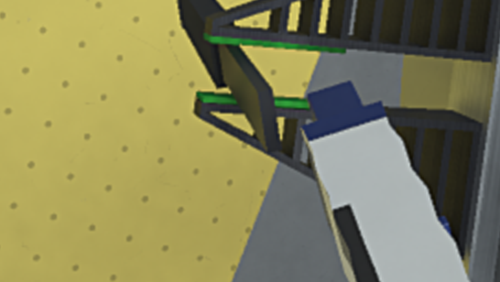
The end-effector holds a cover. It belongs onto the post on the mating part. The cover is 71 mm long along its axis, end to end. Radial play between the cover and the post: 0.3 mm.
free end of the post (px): [269, 121]
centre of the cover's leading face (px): [339, 127]
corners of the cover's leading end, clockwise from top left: [305, 93], [351, 78], [372, 161], [327, 175]
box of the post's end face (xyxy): [257, 88, 282, 153]
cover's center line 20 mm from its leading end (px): [373, 209]
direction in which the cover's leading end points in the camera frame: [-0.22, -0.31, 0.92]
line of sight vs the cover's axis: 31.6 degrees
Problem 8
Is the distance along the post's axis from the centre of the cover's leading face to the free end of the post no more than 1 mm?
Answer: no
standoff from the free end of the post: 10.2 mm
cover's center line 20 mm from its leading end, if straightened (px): [378, 172]
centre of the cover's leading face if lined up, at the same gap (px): [283, 140]
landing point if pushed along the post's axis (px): [322, 109]
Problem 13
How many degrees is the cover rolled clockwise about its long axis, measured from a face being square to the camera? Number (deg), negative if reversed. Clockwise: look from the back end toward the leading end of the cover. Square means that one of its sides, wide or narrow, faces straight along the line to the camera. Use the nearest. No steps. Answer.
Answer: 7.0
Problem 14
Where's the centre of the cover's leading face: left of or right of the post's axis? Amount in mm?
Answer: 7.8 mm right
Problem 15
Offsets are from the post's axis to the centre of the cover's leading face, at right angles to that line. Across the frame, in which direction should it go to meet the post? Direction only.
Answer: left
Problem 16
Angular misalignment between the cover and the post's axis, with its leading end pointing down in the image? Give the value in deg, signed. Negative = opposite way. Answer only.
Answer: -13.5
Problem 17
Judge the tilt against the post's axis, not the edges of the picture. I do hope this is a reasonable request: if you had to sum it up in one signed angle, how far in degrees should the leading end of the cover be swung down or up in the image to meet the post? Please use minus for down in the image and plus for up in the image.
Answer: -13.5°
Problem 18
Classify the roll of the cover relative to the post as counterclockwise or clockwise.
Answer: counterclockwise
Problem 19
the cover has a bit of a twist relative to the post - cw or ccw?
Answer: ccw
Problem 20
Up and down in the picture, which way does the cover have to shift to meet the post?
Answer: Down
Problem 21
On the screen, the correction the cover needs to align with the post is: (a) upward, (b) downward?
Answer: (b) downward
